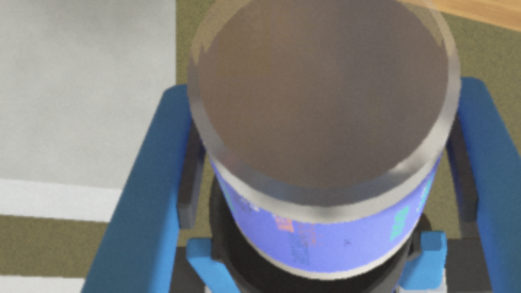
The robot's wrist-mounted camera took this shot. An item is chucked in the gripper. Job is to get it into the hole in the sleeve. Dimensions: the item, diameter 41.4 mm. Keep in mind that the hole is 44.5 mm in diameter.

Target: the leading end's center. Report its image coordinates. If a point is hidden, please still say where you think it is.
x=326, y=174

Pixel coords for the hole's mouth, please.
x=311, y=200

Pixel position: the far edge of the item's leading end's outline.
x=316, y=90

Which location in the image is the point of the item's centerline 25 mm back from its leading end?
x=325, y=134

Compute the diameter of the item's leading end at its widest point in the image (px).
180

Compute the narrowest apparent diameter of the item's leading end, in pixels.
179

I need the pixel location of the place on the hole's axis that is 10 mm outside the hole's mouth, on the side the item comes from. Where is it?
x=309, y=186

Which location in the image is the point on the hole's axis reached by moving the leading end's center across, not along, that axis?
x=308, y=173

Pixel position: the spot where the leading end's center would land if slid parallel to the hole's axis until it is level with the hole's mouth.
x=328, y=200

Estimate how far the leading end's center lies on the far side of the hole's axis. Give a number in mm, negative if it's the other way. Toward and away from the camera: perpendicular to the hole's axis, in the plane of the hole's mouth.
-0.6

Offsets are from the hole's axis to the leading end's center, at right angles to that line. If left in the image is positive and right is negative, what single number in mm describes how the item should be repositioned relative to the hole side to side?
+3.7 mm

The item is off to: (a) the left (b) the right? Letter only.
b

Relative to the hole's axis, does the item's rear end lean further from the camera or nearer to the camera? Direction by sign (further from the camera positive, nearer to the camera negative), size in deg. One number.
-1

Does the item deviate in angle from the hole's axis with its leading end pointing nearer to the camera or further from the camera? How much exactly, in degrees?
1 degree further

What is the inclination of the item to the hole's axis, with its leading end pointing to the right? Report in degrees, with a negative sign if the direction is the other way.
-1

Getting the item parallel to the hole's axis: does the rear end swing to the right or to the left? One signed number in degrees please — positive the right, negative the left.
-1
